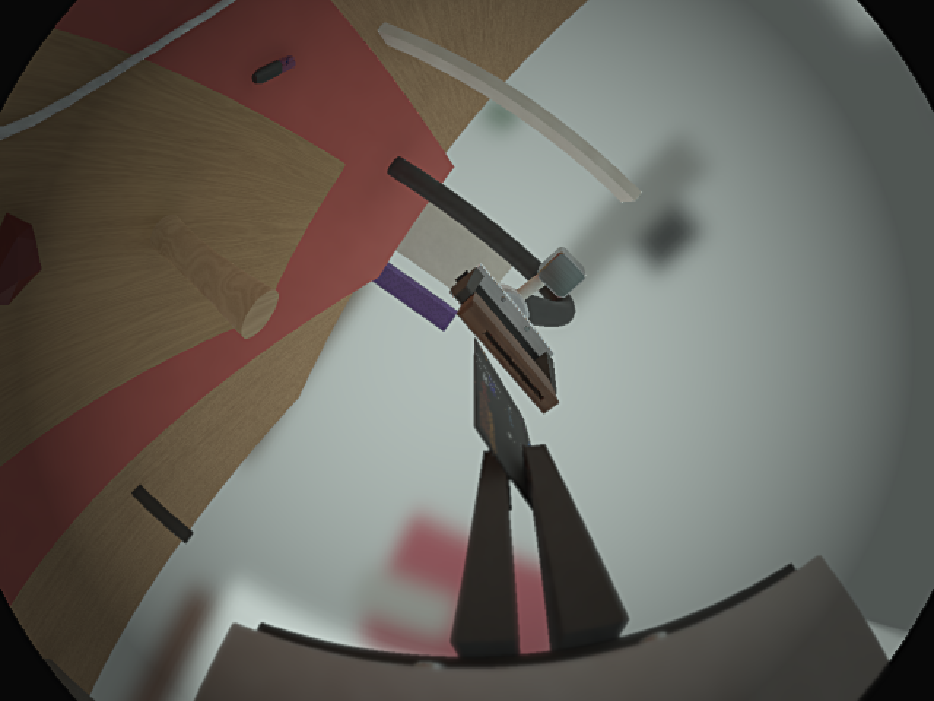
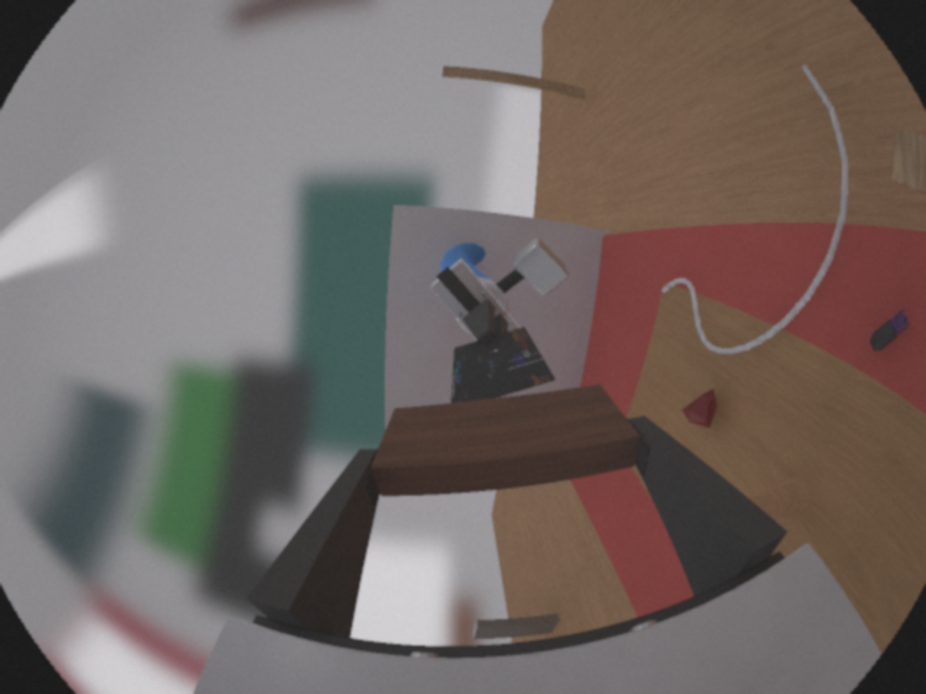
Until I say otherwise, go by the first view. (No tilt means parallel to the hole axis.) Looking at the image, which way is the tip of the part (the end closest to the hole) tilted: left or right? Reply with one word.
left

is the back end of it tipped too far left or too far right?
right

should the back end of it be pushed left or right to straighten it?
left

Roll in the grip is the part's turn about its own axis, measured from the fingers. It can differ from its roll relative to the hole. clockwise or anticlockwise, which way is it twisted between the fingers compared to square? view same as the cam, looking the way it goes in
anticlockwise

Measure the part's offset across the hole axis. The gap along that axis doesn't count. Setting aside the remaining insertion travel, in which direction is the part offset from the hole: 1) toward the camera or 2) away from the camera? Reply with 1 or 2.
1

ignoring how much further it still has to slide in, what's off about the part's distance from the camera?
it's too close

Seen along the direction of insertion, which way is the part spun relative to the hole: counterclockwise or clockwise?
It's spun clockwise.

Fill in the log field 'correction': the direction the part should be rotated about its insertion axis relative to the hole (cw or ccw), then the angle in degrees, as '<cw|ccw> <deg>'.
ccw 10.3

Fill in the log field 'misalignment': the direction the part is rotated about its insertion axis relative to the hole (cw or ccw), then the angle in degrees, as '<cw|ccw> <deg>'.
cw 10.3

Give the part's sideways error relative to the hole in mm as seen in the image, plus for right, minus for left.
-9.2 mm
